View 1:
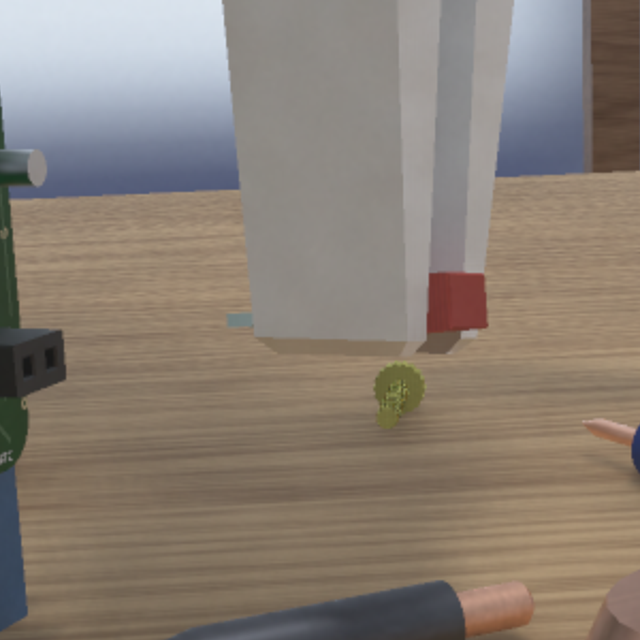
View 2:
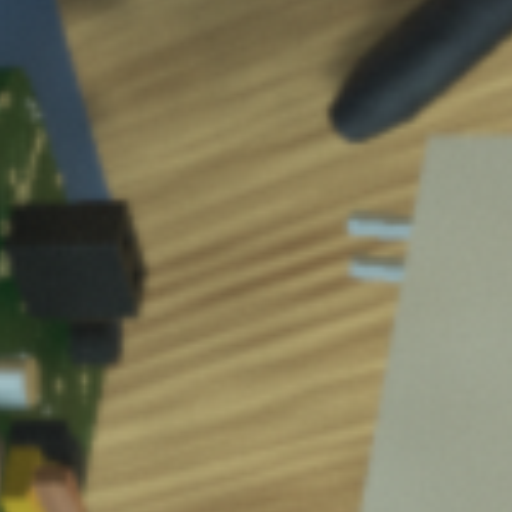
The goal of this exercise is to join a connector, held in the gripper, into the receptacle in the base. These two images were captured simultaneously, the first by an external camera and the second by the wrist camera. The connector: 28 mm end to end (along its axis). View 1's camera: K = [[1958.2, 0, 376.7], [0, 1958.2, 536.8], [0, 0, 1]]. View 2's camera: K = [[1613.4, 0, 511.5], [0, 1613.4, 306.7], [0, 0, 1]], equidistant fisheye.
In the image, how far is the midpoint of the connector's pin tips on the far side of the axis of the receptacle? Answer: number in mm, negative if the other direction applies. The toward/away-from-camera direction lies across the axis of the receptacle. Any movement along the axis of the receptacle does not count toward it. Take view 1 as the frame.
6.3
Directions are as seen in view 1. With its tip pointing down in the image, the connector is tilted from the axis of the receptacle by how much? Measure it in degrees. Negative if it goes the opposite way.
6
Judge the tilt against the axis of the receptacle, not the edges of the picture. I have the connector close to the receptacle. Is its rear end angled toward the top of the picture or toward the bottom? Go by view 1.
Top
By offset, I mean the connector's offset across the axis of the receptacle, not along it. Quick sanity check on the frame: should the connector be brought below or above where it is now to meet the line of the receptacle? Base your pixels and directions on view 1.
Below
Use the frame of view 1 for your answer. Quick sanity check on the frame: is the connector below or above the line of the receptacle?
Above
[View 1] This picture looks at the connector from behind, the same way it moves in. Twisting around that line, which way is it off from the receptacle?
Clockwise.
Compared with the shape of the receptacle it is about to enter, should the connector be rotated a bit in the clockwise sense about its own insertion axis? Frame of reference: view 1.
No
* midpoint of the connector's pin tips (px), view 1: [240, 320]
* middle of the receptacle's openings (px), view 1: [40, 363]
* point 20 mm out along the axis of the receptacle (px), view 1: [198, 368]
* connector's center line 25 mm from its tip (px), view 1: [446, 302]
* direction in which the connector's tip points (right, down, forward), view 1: [-0.92, 0.03, 0.40]
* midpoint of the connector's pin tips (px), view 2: [350, 243]
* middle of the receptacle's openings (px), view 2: [132, 260]
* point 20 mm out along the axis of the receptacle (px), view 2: [338, 259]
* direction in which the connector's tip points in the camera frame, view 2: [-0.99, -0.10, 0.05]
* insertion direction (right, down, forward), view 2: [-1.00, 0.00, 0.01]
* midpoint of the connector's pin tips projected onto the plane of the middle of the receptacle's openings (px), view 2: [111, 244]
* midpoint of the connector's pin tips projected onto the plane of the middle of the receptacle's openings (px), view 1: [68, 316]
